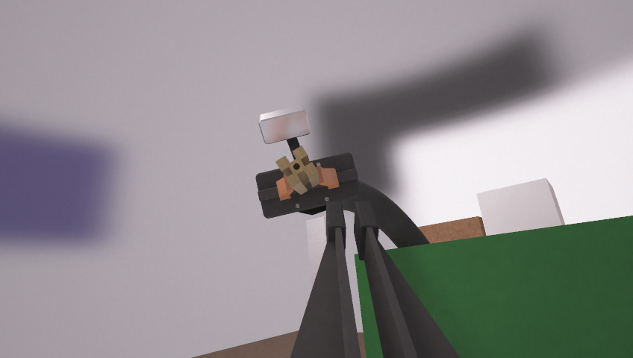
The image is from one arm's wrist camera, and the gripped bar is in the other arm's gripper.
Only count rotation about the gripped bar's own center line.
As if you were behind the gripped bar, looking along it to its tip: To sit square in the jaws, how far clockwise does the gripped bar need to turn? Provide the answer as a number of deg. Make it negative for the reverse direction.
-18

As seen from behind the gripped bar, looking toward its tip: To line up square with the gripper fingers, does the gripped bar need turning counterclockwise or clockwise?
counterclockwise

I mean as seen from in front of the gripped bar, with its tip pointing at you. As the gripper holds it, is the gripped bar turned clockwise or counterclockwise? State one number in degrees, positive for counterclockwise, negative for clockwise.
+18

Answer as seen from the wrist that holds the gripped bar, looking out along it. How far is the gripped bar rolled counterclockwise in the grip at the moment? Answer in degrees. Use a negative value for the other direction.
-18
